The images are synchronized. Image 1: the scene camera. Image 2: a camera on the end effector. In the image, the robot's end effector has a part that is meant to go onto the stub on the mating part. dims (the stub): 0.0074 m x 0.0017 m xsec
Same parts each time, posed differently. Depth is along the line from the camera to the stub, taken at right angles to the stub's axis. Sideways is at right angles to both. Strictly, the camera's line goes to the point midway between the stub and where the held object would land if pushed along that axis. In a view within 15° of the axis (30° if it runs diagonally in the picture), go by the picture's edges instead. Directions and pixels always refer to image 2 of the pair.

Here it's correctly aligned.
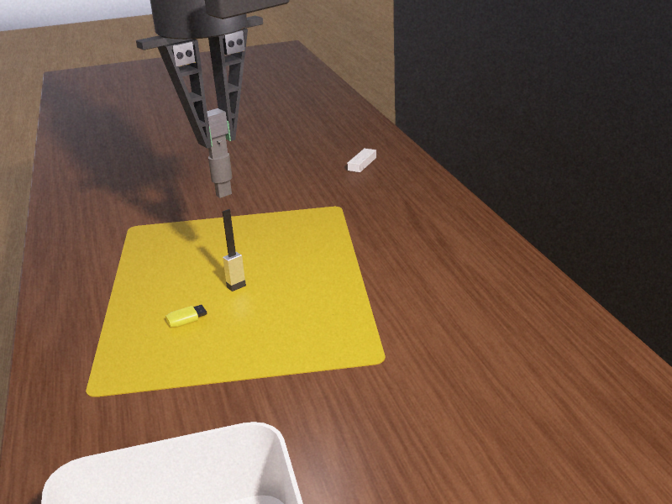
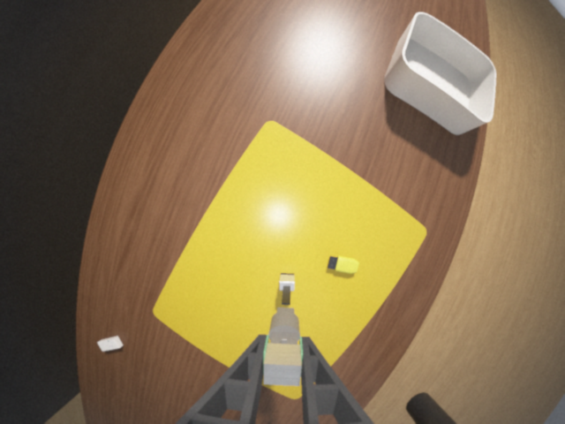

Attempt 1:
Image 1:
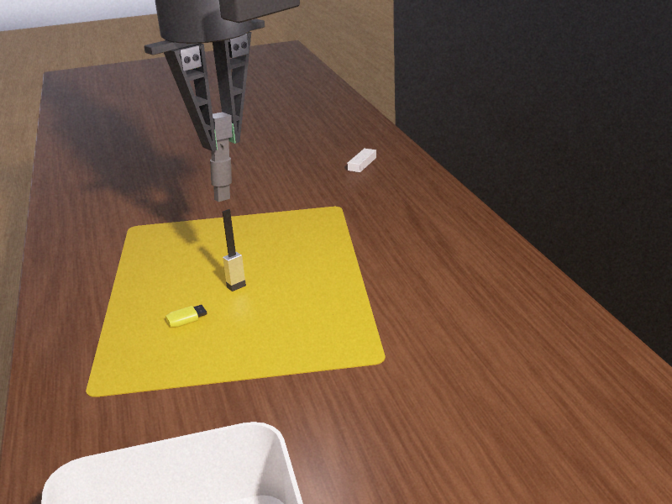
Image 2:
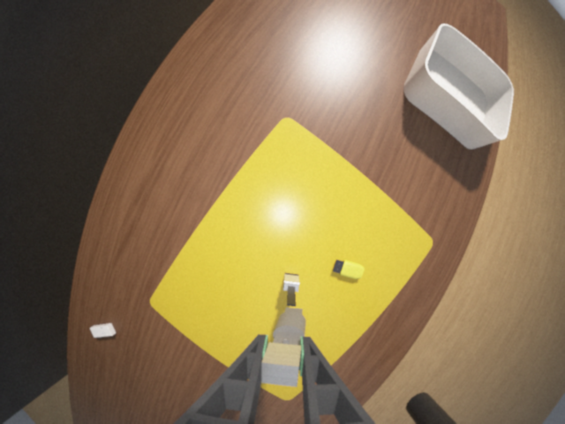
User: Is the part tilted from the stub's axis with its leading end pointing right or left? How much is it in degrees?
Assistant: right, 6°

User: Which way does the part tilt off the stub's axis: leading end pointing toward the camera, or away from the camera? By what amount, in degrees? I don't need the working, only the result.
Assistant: away, 1°

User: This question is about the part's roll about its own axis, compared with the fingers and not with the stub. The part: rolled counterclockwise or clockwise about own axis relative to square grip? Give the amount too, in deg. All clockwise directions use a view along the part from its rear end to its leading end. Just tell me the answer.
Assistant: 0°

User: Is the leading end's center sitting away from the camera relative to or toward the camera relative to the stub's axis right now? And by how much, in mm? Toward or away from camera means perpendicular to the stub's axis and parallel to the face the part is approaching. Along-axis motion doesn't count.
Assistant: away, 1 mm

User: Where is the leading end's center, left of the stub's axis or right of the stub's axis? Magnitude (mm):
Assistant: right, 2 mm

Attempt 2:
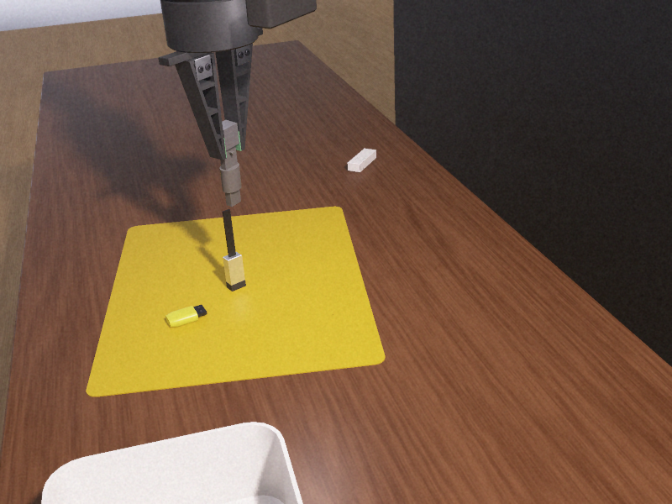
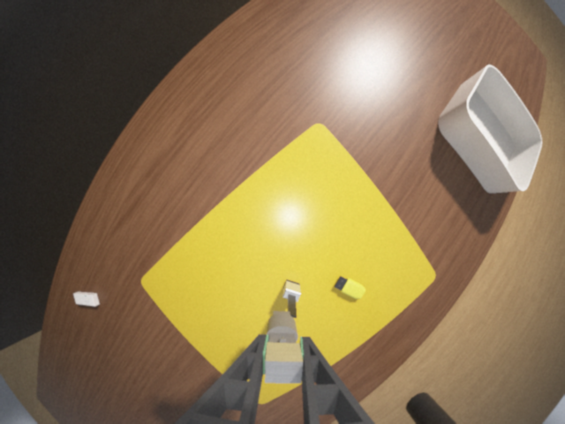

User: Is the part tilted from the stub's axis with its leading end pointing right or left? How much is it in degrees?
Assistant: left, 3°

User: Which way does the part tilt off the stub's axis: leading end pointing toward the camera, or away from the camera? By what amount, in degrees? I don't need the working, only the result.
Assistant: away, 4°

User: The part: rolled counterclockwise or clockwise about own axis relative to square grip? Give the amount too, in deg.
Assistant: 0°

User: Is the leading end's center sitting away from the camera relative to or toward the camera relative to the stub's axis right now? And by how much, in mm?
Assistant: toward, 3 mm

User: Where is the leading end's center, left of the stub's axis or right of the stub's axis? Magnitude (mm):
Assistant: left, 8 mm

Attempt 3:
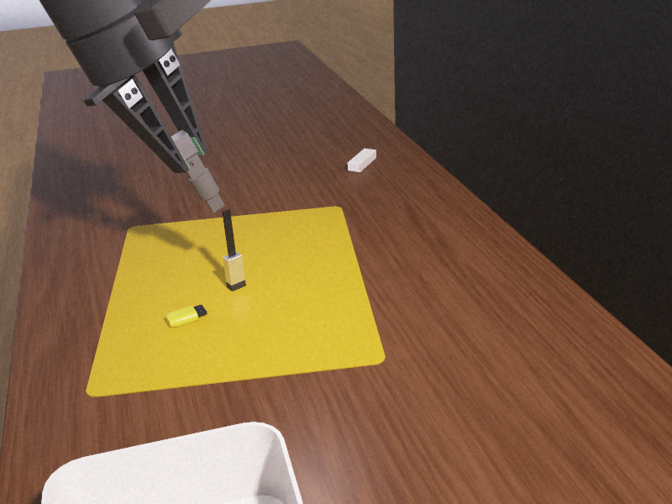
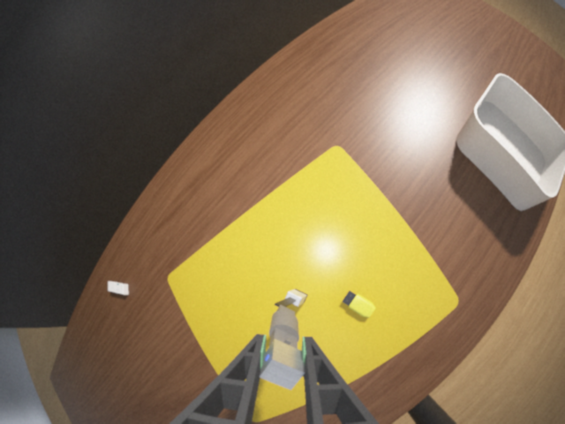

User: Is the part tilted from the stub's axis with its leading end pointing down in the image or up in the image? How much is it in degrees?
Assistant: up, 19°

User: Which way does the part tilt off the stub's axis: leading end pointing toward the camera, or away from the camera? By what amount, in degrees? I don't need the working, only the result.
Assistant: away, 5°

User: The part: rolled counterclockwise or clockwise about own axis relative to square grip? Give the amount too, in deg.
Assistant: clockwise, 26°

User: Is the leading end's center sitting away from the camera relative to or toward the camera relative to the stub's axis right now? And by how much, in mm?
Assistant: toward, 4 mm

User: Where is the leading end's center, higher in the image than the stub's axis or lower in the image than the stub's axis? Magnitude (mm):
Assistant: lower, 6 mm

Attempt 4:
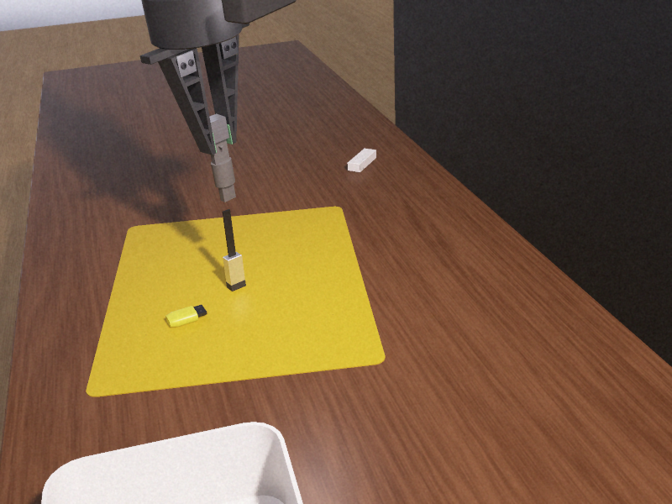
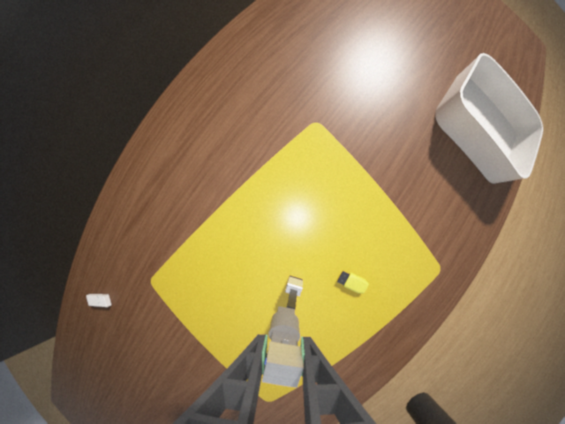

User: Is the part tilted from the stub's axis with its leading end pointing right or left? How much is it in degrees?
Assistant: left, 3°

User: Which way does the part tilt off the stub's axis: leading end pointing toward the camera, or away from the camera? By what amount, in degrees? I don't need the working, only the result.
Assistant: toward, 1°

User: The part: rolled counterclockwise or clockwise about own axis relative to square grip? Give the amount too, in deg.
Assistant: clockwise, 9°

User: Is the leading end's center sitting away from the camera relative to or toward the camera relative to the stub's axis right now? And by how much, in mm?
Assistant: toward, 1 mm

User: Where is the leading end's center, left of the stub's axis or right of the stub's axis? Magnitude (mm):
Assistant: left, 4 mm

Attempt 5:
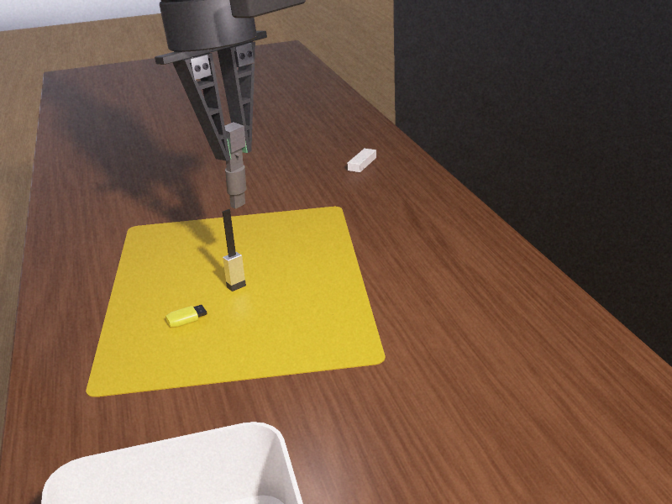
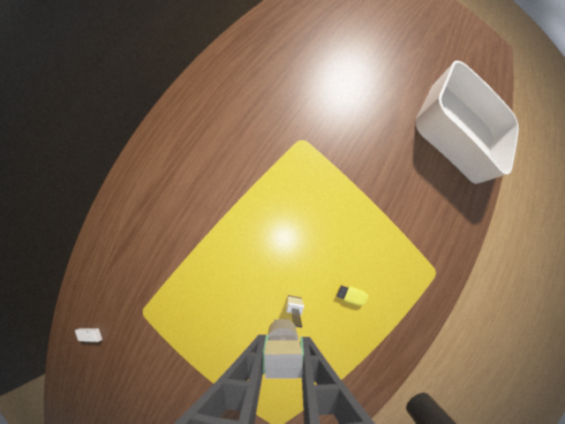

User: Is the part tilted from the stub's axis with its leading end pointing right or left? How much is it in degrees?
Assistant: left, 1°

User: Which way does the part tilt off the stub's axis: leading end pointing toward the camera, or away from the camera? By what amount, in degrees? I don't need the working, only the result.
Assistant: away, 5°

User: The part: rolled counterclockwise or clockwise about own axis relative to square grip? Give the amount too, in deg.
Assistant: counterclockwise, 3°

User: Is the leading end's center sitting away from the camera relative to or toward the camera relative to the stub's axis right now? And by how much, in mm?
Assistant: toward, 4 mm

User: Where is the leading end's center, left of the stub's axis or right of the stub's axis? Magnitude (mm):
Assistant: left, 12 mm
